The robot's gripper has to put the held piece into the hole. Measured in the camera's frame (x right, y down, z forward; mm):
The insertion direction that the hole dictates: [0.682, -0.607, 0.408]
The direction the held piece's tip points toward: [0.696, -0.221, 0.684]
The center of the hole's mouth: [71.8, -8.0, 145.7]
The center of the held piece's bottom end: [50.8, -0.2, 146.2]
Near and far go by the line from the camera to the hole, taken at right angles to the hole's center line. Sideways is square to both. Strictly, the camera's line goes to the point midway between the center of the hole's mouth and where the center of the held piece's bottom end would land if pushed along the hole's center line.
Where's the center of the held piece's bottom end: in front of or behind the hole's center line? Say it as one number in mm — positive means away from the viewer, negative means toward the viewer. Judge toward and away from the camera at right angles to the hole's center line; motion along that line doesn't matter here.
5.9

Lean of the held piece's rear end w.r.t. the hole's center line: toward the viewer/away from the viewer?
toward

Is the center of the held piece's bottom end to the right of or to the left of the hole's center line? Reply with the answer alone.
left
